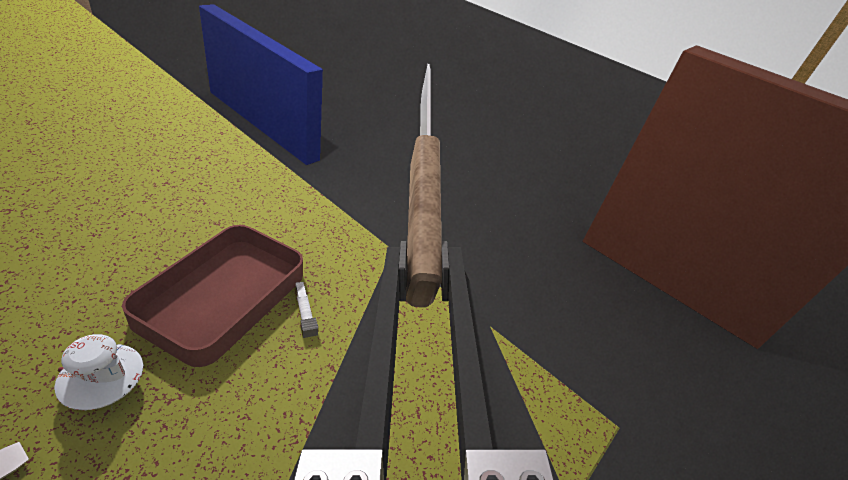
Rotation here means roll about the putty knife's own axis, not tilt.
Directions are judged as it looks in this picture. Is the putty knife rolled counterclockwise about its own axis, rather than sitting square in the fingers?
No
